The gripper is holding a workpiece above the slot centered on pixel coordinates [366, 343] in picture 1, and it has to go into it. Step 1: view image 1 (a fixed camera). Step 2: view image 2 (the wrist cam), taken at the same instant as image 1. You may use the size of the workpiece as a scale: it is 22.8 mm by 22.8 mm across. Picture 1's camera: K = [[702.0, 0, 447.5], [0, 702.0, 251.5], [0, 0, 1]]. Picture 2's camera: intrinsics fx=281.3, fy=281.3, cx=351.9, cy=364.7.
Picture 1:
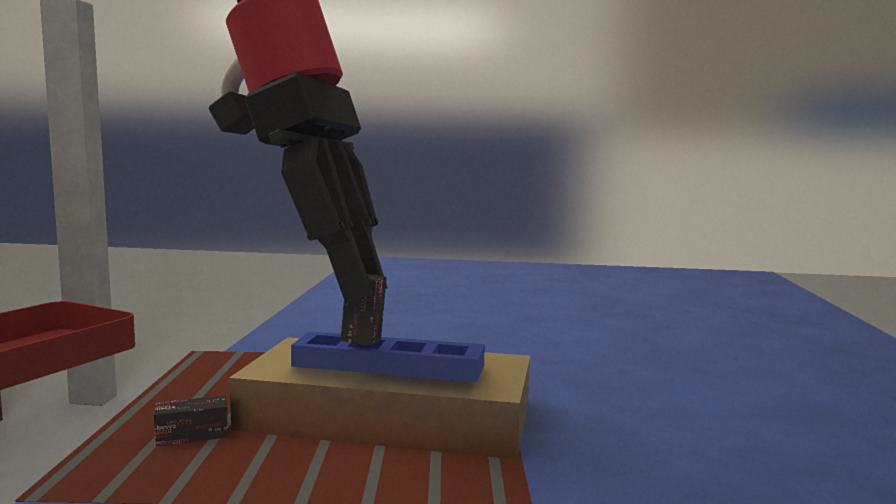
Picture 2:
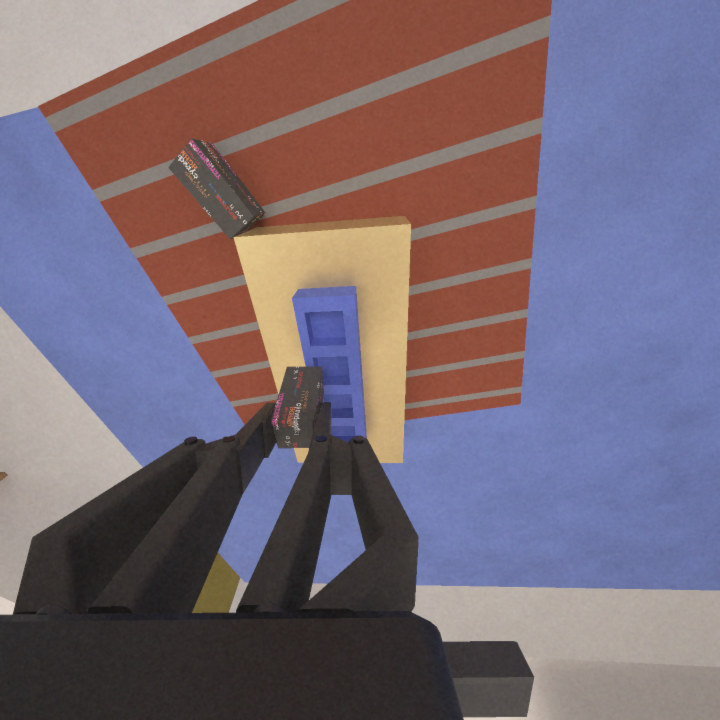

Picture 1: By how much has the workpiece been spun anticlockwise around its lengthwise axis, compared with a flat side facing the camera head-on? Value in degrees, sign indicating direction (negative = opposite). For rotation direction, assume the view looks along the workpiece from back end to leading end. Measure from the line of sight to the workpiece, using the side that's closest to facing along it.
-20.6
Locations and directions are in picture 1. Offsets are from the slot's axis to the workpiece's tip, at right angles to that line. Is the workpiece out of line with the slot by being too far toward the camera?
Yes
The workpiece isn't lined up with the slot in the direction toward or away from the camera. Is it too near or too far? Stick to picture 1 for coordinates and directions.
Too near
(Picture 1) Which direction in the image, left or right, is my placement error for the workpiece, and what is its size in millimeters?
Left, 4.2 mm
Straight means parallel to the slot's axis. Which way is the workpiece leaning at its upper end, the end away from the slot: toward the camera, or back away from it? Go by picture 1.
Back away from it
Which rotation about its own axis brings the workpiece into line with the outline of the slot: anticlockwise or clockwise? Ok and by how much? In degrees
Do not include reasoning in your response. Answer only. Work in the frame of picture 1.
4.5° anticlockwise
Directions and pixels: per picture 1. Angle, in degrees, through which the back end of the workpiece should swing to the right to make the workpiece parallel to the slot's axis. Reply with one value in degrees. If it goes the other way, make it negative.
-4.7
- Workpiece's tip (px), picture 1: [361, 340]
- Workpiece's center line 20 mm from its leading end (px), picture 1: [363, 313]
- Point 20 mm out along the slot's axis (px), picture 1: [366, 317]
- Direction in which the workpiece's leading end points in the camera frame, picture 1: [-0.10, 0.99, 0.11]
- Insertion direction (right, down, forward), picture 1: [-0.02, 0.99, 0.17]
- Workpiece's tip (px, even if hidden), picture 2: [306, 379]
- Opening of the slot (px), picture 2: [331, 371]
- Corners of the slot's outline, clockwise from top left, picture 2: [312, 357], [347, 356], [350, 384], [317, 385]
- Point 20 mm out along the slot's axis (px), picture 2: [327, 389]
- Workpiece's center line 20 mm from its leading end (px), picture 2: [302, 400]
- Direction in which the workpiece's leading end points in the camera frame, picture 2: [-0.01, -0.60, 0.80]
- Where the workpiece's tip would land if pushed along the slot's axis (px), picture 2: [308, 372]
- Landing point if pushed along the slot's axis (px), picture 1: [361, 349]
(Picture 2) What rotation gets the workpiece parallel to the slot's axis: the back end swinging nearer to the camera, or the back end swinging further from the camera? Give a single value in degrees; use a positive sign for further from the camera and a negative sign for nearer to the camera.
-2.1
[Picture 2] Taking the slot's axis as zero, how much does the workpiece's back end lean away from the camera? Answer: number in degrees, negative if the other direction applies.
2.1
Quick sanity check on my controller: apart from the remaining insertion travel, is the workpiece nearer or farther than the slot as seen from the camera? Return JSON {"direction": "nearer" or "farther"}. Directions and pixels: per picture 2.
{"direction": "farther"}
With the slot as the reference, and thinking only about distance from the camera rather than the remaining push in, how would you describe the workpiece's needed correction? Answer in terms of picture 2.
Closer to the camera
